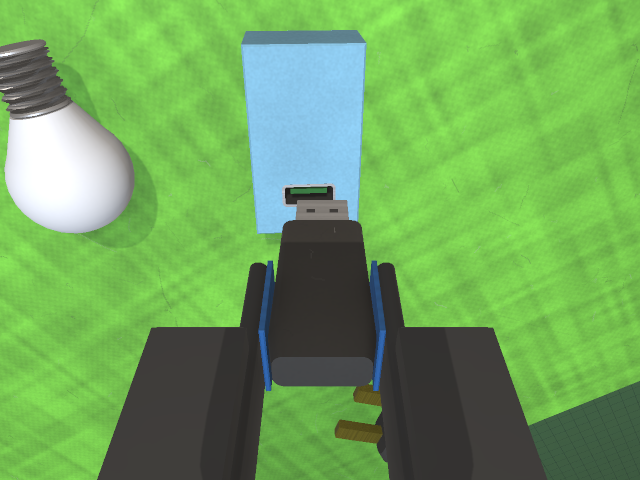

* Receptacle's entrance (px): (309, 195)
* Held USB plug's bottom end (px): (322, 207)
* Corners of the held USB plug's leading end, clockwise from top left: (297, 199), (347, 199), (346, 215), (297, 215)
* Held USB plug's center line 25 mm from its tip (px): (322, 266)
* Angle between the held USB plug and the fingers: 7 degrees
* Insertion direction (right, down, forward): [-0.07, -0.54, 0.84]
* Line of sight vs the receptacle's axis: 27 degrees
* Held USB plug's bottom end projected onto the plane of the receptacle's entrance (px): (319, 187)

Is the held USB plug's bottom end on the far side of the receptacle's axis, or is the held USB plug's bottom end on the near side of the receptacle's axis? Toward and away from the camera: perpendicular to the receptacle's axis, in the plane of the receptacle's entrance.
Near side

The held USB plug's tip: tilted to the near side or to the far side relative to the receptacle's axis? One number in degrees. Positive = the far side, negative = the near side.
1

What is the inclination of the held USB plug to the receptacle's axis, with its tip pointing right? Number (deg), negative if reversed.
4

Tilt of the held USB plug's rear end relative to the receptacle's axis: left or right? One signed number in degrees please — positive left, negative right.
4

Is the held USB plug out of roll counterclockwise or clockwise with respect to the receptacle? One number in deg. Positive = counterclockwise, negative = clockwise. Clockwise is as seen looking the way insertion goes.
0
